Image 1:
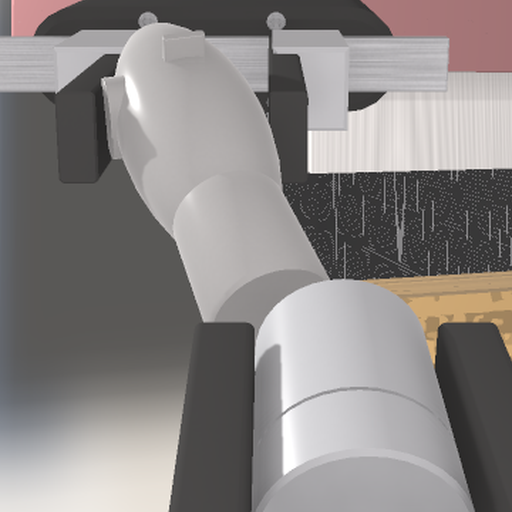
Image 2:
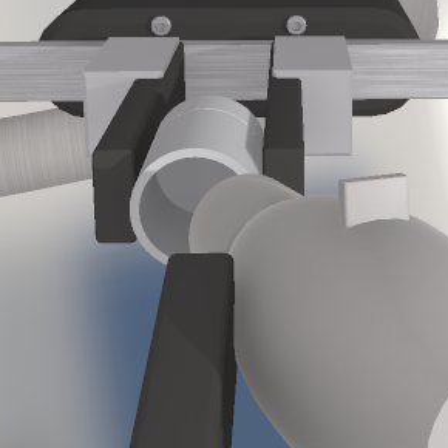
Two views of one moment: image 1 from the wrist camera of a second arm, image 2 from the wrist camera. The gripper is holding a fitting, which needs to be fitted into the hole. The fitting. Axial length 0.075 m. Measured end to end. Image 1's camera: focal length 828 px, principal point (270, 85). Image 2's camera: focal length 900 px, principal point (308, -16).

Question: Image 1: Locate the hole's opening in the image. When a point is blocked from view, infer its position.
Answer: (340, 352)

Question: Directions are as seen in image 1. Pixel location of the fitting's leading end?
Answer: (274, 317)

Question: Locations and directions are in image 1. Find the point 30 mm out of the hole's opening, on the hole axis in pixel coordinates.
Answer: (325, 233)

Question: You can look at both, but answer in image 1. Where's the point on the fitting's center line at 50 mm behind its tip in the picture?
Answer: (186, 118)

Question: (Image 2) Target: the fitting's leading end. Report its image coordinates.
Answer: (245, 231)

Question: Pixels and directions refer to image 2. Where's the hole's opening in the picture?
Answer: (196, 210)

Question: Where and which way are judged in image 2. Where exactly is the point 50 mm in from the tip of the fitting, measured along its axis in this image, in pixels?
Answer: (377, 342)

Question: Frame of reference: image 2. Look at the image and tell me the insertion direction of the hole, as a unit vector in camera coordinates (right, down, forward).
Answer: [-0.02, -0.19, 0.98]

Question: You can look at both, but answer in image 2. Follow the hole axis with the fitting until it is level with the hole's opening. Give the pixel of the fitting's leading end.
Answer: (247, 210)

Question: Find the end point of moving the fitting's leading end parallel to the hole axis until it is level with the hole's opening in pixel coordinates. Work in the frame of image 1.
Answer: (274, 353)

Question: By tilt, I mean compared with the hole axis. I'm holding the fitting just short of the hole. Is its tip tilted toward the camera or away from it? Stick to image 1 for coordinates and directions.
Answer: Away from the camera.

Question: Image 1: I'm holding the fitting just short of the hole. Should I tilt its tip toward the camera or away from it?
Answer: Toward the camera.

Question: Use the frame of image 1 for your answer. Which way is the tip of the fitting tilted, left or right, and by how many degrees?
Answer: Right, 18 degrees
